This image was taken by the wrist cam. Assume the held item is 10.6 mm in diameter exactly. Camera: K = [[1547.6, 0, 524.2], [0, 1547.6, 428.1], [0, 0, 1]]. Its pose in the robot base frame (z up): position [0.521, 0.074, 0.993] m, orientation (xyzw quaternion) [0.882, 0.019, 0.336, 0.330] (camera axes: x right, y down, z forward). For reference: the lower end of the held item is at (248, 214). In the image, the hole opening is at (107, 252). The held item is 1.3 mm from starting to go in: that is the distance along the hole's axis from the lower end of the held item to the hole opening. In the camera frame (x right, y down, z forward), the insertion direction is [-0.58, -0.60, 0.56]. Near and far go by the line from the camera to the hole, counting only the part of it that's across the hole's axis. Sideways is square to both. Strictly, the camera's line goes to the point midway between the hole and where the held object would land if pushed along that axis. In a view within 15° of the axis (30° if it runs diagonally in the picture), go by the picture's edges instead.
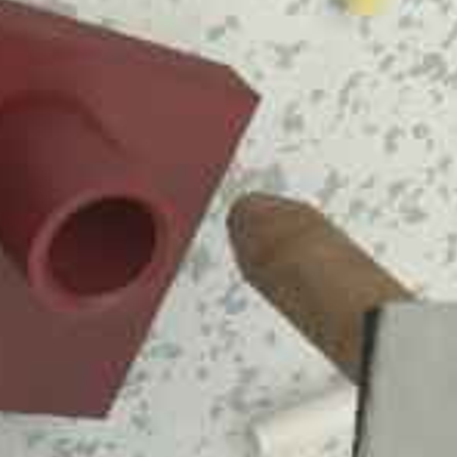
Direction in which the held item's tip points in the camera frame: [-0.63, -0.57, 0.53]
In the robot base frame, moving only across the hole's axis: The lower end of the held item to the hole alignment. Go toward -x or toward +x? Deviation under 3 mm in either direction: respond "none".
-x
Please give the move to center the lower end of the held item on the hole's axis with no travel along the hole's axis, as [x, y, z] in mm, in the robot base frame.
[-15.2, -3.4, 0.0]
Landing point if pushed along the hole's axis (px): (242, 208)
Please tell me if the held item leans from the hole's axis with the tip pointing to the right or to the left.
Left
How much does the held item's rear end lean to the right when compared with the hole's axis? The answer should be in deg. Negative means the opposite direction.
4
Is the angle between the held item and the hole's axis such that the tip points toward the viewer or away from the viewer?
Toward
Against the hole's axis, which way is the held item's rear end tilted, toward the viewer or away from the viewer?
Away
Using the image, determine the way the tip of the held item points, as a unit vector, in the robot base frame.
[-0.07, -0.02, -1.00]
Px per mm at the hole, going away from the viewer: 7.5
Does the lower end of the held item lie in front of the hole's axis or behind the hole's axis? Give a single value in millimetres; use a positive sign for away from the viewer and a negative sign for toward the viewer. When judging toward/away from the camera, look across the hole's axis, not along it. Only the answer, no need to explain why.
7.3
